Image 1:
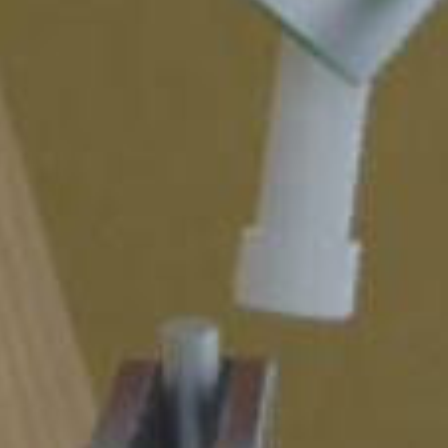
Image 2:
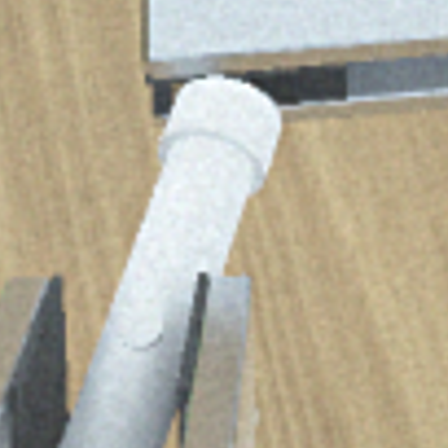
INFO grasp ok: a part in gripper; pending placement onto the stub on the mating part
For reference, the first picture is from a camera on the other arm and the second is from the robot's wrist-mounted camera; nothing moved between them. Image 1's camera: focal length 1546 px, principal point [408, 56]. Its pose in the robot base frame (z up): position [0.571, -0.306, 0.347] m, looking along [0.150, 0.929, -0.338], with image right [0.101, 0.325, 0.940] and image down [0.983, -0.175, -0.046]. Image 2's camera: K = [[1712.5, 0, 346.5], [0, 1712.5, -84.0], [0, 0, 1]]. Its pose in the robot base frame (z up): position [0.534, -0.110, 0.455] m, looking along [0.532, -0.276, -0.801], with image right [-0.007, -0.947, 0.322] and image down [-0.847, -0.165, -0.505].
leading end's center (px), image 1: [291, 308]
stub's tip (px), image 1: [188, 327]
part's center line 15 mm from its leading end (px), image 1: [309, 171]
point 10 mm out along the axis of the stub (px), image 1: [185, 241]
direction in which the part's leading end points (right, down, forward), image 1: [-0.13, 0.99, -0.08]
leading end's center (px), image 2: [229, 111]
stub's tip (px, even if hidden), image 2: [197, 137]
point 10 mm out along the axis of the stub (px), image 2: [196, 208]
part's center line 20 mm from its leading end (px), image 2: [181, 249]
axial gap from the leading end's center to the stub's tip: 3.8 mm
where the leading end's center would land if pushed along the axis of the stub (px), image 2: [229, 84]
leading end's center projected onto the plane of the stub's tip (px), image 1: [292, 342]
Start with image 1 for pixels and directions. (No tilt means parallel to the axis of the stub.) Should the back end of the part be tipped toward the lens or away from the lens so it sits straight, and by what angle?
Toward the lens, 14°
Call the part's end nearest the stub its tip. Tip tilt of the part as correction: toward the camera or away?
As correction, the tip should be tilted 14° away from the camera.
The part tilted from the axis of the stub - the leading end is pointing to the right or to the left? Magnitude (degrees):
9° left
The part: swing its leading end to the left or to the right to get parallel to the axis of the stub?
right
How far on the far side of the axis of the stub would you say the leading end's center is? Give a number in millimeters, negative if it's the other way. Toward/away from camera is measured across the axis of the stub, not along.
-6.1
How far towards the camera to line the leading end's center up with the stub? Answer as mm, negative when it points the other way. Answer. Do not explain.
-6.1
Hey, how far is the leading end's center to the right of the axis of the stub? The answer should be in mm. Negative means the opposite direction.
11.5
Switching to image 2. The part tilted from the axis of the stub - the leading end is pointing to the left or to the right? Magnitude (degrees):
15° right
